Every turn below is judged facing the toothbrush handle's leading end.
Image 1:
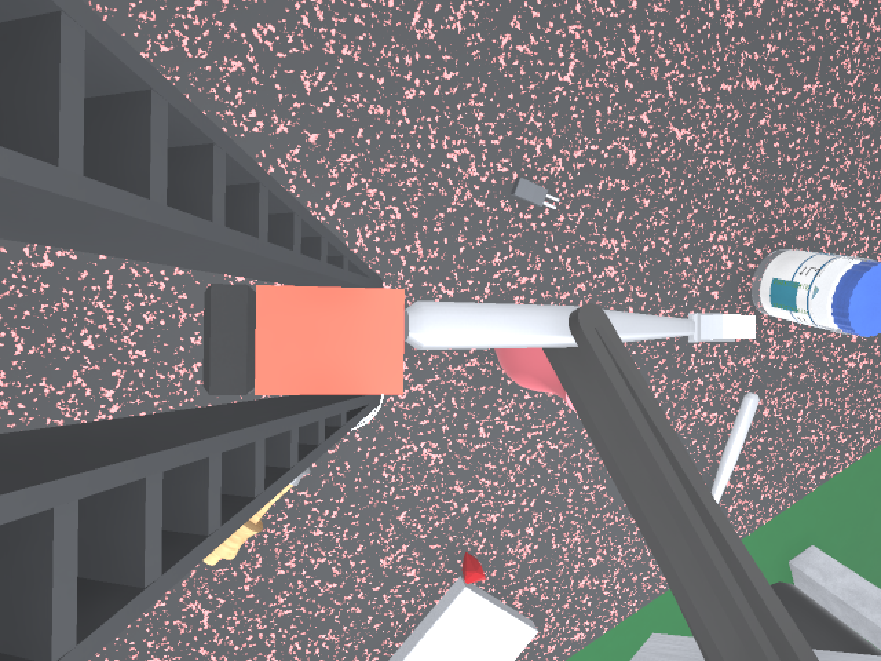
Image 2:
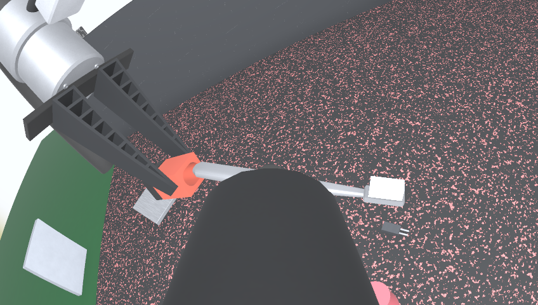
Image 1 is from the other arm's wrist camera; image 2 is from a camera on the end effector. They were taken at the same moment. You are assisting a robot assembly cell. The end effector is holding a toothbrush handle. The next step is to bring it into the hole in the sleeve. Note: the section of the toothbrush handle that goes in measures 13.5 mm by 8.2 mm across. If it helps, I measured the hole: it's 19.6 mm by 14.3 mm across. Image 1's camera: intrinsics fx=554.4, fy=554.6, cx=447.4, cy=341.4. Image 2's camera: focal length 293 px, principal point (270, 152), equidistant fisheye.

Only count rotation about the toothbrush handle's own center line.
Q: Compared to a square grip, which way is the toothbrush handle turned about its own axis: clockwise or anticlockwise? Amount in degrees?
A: clockwise, 20°

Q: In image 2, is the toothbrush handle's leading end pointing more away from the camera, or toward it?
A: away

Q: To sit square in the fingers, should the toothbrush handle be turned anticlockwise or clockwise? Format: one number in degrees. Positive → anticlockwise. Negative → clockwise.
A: 20

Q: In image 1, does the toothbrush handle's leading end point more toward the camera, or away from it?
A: toward
